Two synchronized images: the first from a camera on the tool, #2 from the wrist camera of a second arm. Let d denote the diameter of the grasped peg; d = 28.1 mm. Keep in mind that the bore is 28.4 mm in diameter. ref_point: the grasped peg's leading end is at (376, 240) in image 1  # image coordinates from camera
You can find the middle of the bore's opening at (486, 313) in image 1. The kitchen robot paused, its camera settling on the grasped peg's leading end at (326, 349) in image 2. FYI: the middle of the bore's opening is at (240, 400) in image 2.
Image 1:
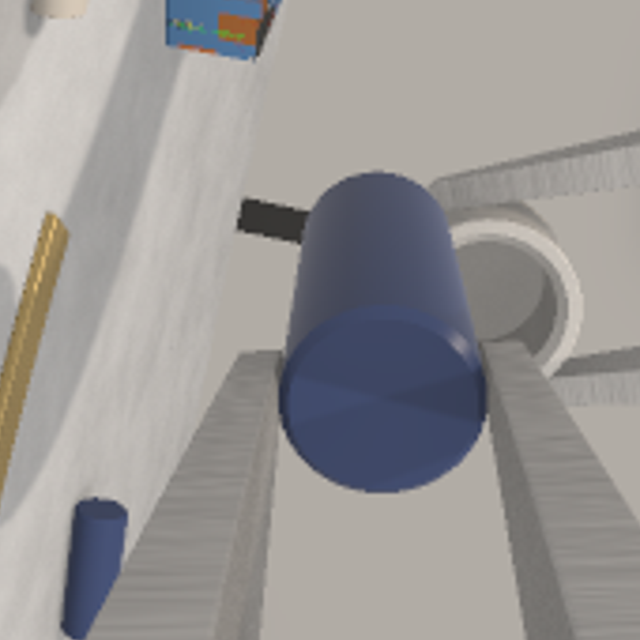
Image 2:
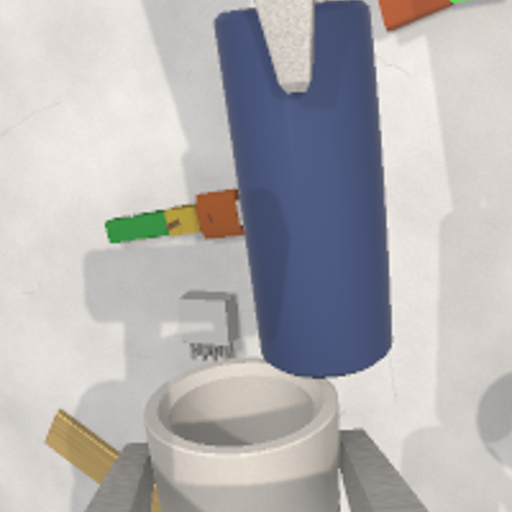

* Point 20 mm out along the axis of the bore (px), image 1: (495, 349)
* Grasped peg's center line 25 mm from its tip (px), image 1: (378, 285)
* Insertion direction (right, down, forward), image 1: [0.01, -0.47, 0.88]
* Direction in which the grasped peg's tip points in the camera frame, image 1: [-0.01, -0.51, 0.86]
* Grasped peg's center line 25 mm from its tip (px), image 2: (316, 239)
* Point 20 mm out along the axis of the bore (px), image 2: (230, 306)
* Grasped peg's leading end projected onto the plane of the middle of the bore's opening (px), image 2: (327, 352)
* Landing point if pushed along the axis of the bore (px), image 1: (376, 239)
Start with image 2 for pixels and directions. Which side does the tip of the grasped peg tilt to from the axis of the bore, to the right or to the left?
Right
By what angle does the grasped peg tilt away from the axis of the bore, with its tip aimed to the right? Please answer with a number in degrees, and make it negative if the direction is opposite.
3
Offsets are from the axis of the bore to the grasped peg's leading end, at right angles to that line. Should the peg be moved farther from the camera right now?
No
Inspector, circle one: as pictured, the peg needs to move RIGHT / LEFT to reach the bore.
Left
